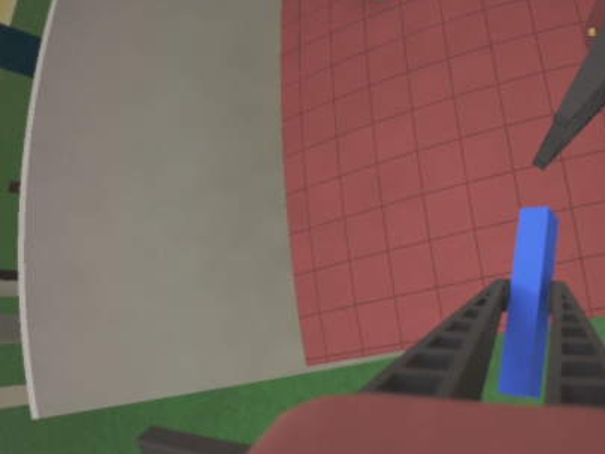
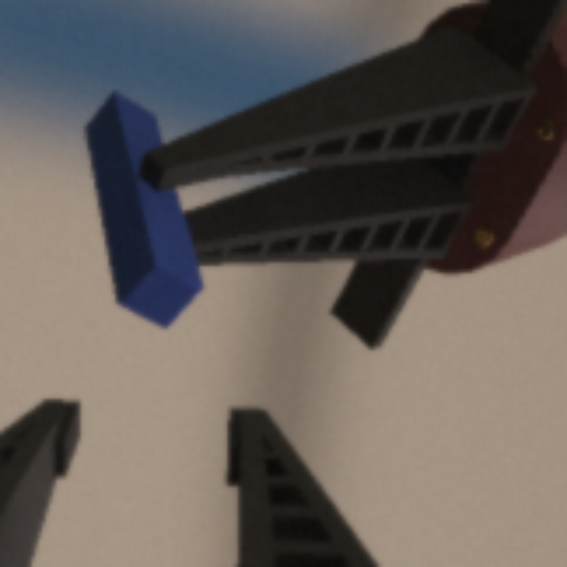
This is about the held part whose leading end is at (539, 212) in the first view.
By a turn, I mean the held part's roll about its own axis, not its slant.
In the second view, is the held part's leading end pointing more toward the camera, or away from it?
Toward
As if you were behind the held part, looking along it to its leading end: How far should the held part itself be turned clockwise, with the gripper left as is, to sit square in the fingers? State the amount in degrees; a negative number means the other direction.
20
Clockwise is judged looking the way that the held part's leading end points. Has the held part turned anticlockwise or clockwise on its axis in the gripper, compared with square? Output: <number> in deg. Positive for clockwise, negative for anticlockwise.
-20
